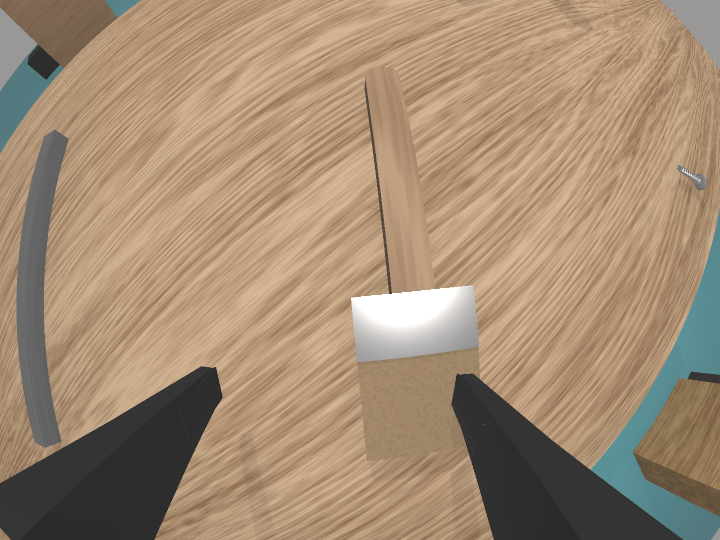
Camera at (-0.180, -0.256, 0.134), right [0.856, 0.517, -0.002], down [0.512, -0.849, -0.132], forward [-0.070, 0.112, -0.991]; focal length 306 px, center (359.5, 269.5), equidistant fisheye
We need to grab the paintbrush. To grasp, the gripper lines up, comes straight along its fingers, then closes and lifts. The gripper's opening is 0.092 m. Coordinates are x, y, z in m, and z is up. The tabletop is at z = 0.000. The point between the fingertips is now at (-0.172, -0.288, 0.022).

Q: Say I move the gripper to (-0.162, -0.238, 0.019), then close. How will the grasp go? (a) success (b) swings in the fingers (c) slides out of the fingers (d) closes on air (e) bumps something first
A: d

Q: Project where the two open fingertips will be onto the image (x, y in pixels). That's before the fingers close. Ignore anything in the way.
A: (305, 291) and (528, 291)

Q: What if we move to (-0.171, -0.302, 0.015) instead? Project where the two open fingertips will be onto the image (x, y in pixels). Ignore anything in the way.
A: (215, 406) and (433, 416)
